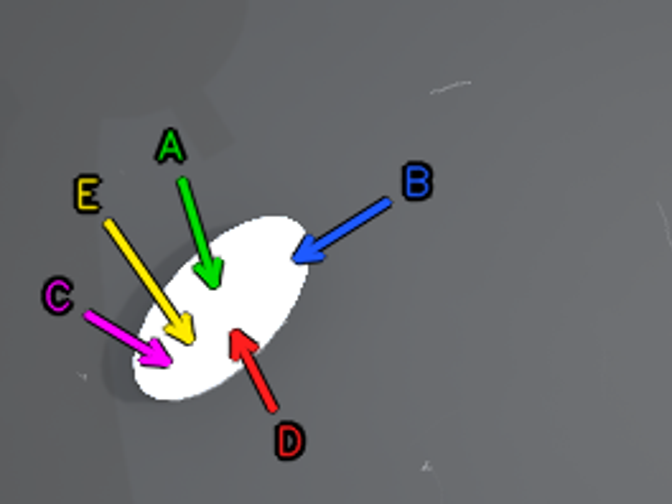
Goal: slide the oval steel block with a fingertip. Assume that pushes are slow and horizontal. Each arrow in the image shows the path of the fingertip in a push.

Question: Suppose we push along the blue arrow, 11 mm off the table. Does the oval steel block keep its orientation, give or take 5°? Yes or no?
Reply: Yes
